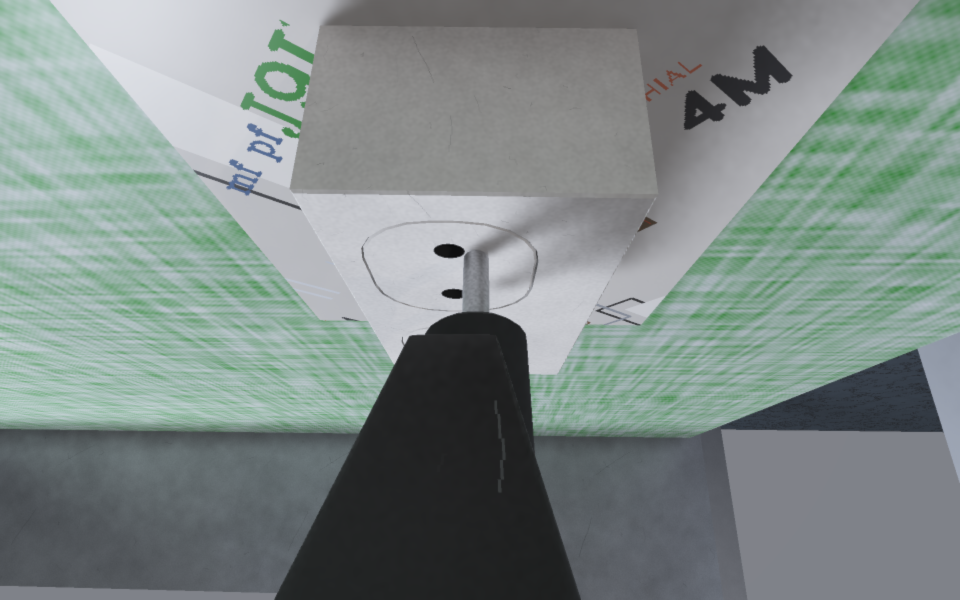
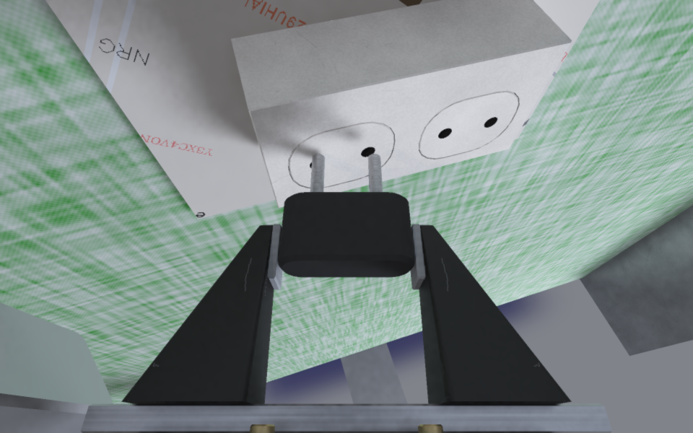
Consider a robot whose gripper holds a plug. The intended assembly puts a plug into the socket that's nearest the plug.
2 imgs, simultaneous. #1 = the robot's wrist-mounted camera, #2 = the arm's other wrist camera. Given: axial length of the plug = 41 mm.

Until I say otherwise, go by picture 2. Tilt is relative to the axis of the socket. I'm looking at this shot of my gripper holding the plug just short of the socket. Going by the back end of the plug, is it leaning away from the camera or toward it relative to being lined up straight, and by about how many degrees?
Toward the camera, 5°

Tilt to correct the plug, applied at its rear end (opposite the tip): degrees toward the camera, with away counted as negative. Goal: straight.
-5°

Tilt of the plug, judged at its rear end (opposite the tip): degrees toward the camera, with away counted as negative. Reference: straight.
5°

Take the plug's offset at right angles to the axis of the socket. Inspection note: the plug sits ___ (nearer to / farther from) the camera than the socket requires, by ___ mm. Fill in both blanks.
Nearer to, 4.5 mm

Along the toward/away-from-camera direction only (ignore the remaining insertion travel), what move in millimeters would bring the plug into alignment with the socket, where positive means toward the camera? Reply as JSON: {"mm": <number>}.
{"mm": -4.5}

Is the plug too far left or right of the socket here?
right

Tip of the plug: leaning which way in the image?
Right
